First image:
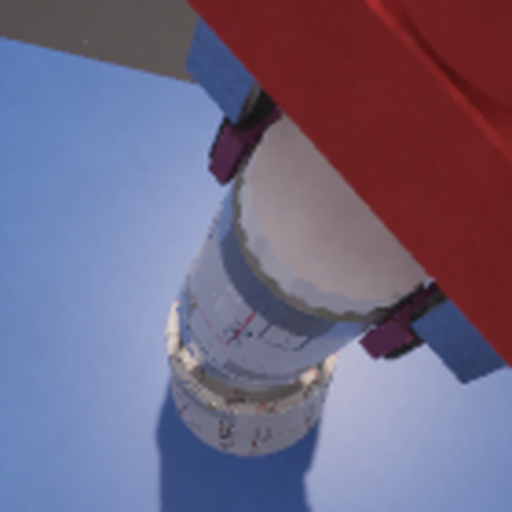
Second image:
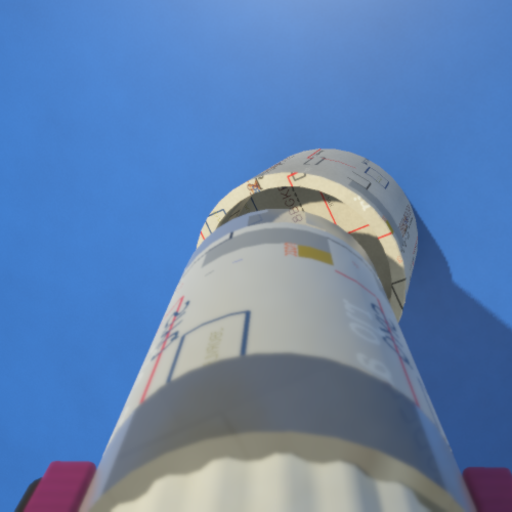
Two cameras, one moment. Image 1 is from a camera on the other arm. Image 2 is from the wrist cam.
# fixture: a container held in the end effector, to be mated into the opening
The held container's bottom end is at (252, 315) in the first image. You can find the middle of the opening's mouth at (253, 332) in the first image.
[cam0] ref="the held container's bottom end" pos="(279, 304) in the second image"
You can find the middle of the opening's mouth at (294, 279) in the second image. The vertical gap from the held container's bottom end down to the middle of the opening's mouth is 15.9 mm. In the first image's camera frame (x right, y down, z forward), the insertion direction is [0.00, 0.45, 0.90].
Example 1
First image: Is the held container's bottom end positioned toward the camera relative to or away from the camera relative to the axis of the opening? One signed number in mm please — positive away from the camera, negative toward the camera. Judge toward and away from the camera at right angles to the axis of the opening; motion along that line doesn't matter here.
-1.0
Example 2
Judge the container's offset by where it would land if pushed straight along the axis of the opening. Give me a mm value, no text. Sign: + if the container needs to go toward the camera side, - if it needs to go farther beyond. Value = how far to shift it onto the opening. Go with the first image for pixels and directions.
-1.0
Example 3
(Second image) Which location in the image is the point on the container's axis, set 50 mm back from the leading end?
(279, 406)
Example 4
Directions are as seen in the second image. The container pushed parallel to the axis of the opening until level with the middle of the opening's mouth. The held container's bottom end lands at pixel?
(294, 283)
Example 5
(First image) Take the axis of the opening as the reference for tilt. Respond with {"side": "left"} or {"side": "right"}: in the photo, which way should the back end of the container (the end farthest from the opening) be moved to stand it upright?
{"side": "left"}
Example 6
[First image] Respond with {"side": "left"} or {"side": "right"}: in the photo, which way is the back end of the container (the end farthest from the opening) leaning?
{"side": "right"}
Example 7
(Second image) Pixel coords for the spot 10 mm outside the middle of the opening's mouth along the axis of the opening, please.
(285, 292)
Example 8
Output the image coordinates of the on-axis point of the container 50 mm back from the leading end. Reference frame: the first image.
(289, 273)
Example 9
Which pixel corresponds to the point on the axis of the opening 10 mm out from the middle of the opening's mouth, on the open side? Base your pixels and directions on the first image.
(254, 320)
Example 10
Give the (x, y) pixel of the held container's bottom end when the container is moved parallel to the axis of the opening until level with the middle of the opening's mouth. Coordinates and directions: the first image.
(250, 335)
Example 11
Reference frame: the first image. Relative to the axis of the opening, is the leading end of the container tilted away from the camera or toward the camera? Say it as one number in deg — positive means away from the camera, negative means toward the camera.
11
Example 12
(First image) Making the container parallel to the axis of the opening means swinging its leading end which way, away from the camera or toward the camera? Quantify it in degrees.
Toward, 11°
